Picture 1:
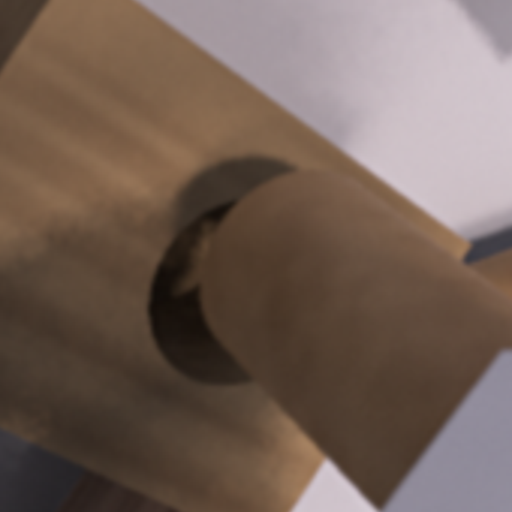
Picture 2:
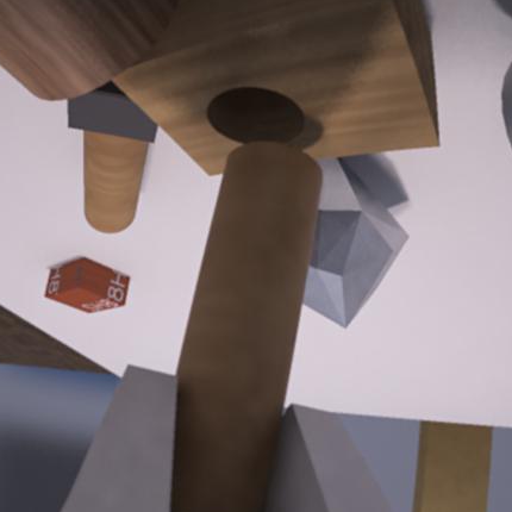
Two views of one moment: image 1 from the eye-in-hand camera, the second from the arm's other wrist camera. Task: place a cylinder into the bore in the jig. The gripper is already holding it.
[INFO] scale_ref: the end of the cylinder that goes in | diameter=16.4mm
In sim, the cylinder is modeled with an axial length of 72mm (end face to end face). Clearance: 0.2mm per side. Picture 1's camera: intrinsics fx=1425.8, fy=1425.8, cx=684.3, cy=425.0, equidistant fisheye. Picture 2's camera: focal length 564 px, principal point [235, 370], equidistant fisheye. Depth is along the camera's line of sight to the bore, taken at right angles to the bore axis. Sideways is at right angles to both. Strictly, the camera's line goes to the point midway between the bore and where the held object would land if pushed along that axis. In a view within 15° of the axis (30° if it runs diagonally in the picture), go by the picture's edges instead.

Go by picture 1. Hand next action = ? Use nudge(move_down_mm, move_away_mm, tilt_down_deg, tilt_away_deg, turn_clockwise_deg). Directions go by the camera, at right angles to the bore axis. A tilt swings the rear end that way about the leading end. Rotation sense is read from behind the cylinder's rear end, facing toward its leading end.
nudge(4.5, 2.9, -2, -4, 0)

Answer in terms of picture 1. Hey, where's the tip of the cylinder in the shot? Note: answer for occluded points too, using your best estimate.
[291, 264]

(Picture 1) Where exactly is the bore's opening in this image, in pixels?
[241, 294]

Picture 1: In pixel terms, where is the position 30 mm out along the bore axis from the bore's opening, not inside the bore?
[418, 452]

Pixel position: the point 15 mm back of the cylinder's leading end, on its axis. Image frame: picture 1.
[384, 349]

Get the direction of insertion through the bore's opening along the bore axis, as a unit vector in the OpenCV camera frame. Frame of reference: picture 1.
[-0.63, -0.42, 0.65]

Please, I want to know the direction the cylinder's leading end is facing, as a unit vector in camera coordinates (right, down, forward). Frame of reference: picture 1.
[-0.63, -0.48, 0.61]

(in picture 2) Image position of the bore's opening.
[255, 118]

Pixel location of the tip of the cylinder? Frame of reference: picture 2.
[275, 167]

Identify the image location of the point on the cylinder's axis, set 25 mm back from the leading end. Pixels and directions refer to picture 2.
[247, 304]

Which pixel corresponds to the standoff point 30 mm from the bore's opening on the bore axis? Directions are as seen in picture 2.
[233, 280]

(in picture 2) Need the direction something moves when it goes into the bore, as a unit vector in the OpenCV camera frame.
[0.13, -0.97, 0.20]

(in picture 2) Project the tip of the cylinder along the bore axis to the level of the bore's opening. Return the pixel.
[279, 132]

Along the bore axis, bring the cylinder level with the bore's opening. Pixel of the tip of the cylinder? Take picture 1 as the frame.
[253, 233]

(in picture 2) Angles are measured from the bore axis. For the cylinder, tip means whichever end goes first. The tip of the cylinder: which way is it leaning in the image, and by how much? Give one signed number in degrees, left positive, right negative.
-4.0°

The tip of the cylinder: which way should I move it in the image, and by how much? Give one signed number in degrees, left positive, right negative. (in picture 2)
4.0°
